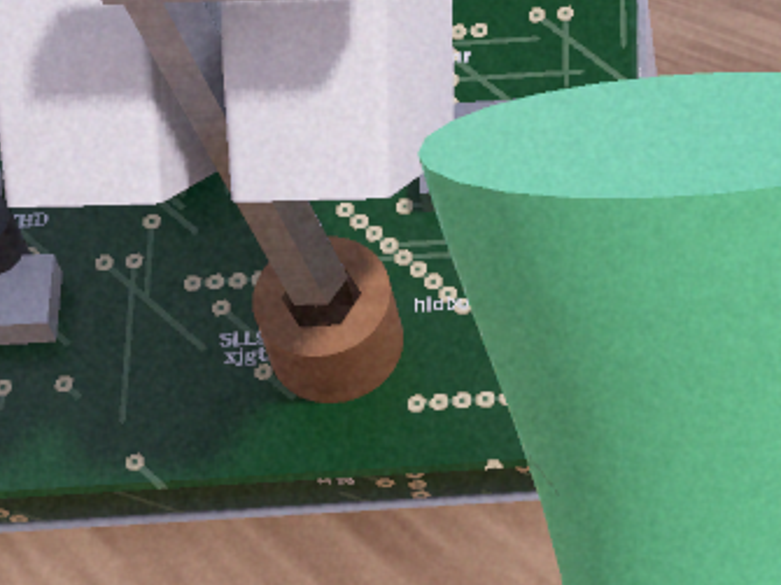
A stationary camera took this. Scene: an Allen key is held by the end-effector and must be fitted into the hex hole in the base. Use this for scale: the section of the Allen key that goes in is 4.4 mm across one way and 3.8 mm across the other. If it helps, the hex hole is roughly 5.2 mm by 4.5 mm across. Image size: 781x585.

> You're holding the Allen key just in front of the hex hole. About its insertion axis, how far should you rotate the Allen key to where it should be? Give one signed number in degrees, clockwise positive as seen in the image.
-5°
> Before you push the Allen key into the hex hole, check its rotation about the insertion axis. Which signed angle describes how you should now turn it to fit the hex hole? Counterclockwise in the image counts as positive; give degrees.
+5°
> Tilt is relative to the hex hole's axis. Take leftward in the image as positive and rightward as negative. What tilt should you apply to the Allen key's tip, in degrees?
6°
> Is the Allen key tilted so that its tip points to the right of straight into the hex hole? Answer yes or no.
yes
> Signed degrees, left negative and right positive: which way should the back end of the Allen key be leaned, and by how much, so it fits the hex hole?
+6°
